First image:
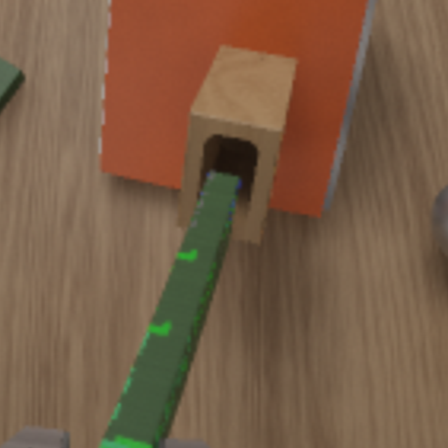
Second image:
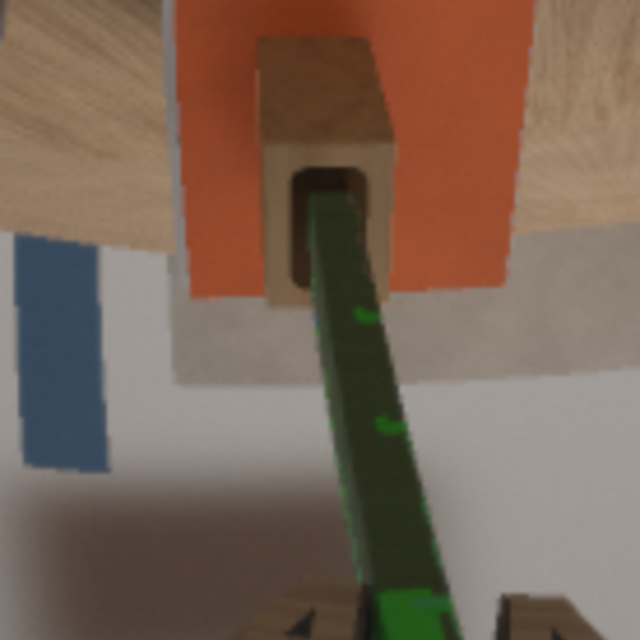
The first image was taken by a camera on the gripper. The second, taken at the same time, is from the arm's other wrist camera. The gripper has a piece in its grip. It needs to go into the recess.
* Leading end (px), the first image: [219, 208]
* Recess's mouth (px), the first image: [226, 182]
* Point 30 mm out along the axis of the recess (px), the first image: [193, 280]
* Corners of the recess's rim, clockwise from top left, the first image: [205, 131], [260, 142], [245, 228], [194, 218]
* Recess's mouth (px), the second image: [328, 230]
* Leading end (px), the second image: [332, 242]
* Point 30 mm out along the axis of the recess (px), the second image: [353, 378]
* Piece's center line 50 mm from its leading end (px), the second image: [389, 542]
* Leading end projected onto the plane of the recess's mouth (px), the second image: [328, 217]
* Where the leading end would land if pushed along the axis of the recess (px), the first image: [225, 191]

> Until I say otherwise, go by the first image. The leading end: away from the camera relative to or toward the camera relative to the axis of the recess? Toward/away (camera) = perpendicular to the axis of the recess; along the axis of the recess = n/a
Away

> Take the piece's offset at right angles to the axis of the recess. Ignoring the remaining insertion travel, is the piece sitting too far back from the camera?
Yes.

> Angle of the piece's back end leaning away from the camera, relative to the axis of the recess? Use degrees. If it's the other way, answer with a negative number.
0

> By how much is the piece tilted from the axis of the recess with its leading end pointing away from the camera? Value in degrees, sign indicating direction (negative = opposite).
0

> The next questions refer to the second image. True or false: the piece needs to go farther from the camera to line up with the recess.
True
